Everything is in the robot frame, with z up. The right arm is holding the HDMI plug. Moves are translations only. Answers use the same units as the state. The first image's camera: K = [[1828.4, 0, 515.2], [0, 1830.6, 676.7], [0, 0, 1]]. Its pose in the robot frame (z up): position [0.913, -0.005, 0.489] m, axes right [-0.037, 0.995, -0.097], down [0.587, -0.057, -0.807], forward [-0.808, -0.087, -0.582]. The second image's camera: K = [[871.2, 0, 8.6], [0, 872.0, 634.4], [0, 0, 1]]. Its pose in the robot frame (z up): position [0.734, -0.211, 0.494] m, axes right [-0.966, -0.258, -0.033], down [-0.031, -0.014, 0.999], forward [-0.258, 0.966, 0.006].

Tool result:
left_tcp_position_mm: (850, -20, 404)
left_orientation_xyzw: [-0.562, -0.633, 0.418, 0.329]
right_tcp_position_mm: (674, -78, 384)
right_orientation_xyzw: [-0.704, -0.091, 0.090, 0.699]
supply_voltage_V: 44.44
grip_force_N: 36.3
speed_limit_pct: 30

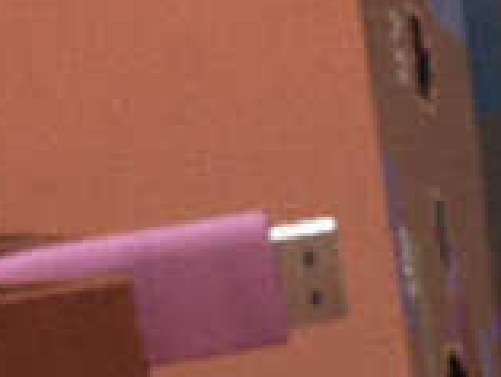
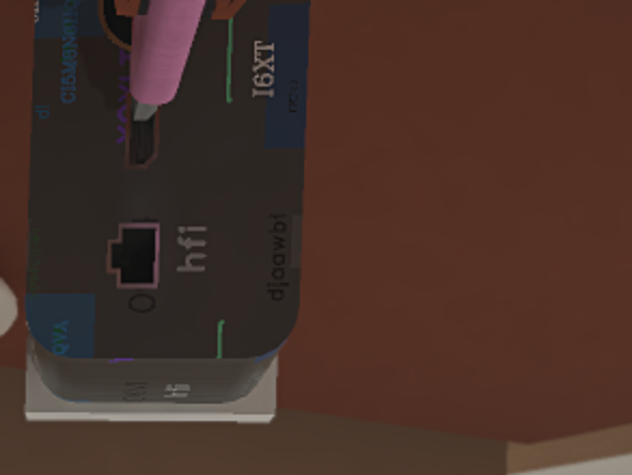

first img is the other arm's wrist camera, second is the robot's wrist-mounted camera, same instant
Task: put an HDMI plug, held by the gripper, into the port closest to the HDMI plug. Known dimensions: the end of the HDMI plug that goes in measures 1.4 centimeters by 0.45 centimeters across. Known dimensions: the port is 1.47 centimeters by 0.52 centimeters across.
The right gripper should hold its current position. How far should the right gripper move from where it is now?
(0, 0, 0)

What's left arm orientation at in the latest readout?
[-0.562, -0.633, 0.418, 0.329]
